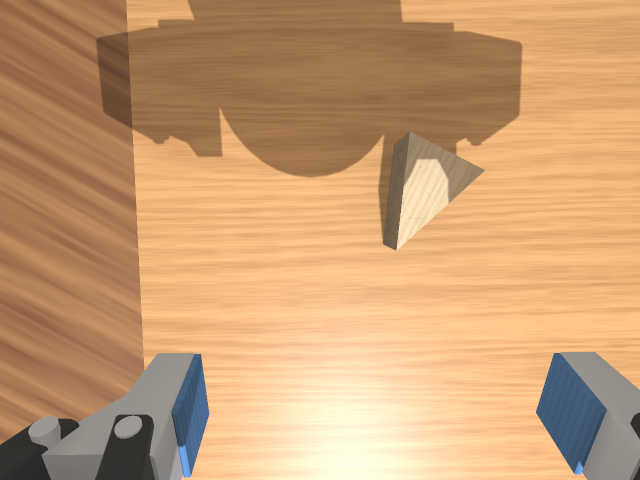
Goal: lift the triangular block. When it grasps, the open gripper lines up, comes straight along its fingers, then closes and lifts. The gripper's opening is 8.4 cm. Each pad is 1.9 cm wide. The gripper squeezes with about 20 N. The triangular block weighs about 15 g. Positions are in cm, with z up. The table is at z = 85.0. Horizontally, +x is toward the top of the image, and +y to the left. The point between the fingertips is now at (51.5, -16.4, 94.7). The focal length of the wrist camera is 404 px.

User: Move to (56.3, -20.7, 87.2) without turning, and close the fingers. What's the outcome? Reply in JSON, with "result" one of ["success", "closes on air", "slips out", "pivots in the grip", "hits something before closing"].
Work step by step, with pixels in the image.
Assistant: Open fingertips: (353, 197) and (549, 197)
Their height above the table: 2.2 cm
Way in: clear.
The fingers overlap it by 1.5 cm from their tips.
Width at the pads: 2.6 cm
Once gripped, the pads press on it about 20° from head-on.
Weight: about 15 g
Center of mass: (419, 186)
The pads can hold that.
Answer: {"result": "success"}

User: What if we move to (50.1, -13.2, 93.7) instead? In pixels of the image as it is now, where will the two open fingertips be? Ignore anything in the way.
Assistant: (100, 419) and (408, 417)

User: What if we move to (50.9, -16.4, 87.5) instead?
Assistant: (251, 325) and (448, 324)
